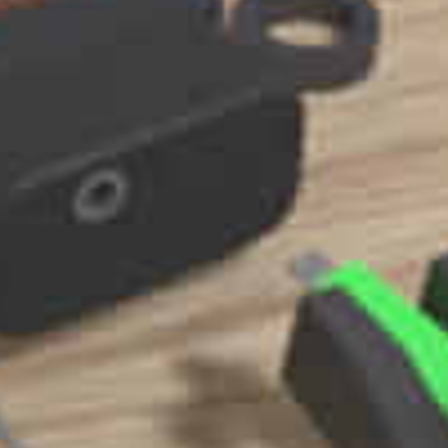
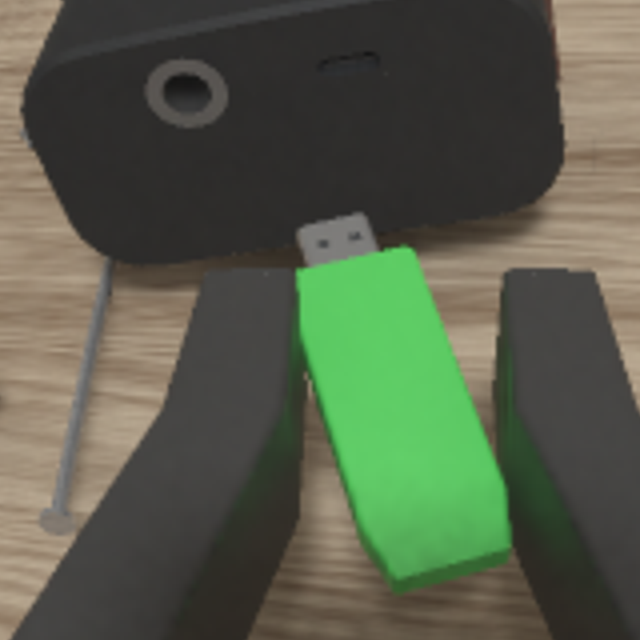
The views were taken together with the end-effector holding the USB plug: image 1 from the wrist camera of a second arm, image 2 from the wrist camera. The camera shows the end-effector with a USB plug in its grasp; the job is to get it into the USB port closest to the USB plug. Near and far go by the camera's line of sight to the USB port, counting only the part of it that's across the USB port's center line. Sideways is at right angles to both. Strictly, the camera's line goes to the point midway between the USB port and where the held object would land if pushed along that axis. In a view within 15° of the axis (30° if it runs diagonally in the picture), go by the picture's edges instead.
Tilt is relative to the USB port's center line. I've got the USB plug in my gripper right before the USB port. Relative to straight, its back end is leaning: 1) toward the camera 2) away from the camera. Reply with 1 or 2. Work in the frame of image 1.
2
